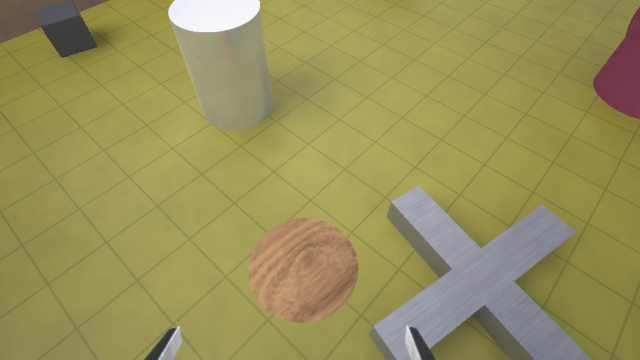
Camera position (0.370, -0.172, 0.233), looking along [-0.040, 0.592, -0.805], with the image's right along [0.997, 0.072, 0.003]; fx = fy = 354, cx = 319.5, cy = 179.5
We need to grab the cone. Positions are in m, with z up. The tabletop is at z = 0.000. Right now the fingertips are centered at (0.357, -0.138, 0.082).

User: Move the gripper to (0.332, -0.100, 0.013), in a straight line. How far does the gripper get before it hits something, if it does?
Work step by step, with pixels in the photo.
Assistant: Path of the gripper's tip: (293, 334) to (266, 293)
Height above the table: 0.082 m to 0.013 m
Nothing is in the way.
Answer: All the way
